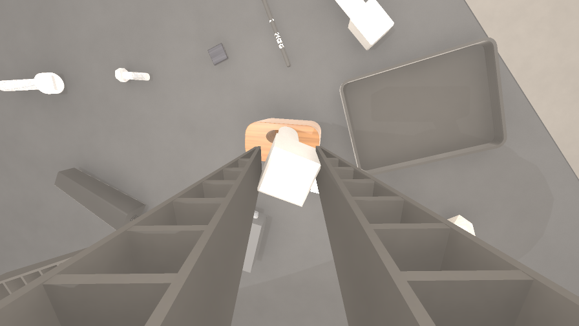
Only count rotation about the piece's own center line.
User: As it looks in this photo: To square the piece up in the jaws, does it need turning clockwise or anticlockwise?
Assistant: Anticlockwise
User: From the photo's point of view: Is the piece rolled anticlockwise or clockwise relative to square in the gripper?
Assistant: Clockwise
